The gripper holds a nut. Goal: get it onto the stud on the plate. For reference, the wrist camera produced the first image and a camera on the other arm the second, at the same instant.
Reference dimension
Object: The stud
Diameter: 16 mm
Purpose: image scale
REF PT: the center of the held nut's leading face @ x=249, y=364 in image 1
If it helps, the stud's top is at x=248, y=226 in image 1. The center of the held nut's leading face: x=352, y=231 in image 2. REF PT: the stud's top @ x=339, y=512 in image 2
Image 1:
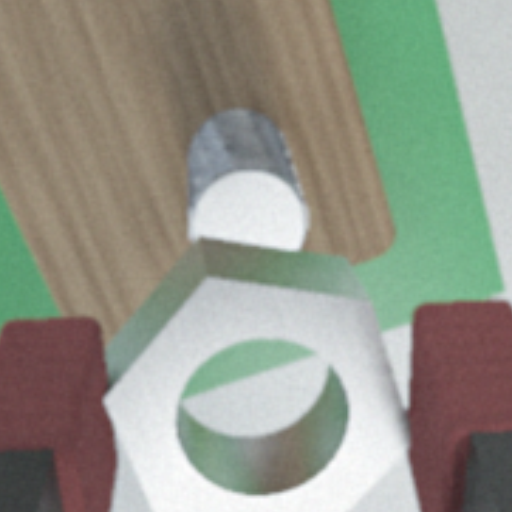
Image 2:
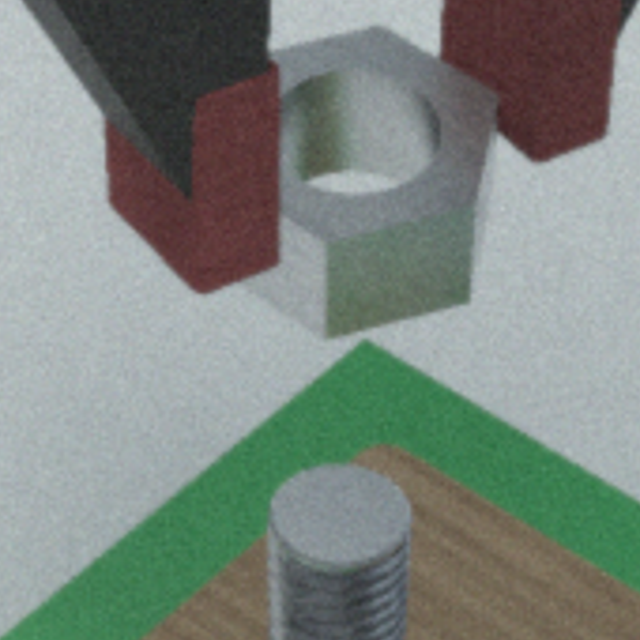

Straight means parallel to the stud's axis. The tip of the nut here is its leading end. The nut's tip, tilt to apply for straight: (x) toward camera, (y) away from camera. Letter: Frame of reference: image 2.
x

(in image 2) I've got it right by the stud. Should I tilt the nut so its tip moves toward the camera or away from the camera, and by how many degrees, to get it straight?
Tip toward the camera, 4.4°

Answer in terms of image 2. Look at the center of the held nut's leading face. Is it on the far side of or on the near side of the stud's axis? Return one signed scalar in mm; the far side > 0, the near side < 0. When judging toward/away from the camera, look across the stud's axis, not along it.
2

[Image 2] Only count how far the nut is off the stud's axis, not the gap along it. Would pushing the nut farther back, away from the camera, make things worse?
Yes
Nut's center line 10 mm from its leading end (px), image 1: x=259, y=404
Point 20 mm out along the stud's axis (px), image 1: x=257, y=283
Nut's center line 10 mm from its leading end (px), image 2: x=353, y=158
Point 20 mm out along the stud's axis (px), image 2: x=341, y=380
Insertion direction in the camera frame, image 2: [-0.02, 0.62, 0.79]
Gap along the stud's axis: 38 mm
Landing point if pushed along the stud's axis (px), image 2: x=347, y=497
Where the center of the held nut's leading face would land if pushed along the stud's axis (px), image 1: x=234, y=237

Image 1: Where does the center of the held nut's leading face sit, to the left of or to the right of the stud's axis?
Left

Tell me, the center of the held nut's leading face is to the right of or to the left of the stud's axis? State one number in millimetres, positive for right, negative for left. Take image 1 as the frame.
-2
